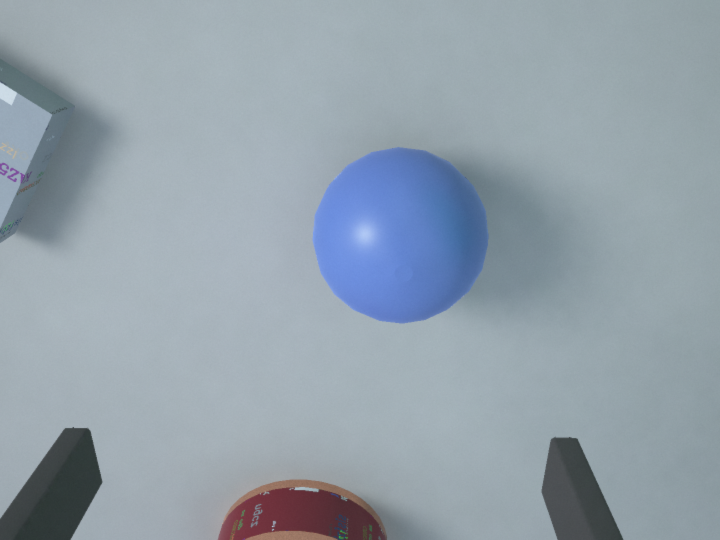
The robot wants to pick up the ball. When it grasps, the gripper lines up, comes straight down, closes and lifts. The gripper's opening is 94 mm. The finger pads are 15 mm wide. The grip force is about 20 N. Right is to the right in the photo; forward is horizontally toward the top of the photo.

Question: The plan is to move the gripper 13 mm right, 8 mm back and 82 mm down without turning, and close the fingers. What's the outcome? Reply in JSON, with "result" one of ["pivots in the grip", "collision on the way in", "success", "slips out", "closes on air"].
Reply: {"result": "slips out"}
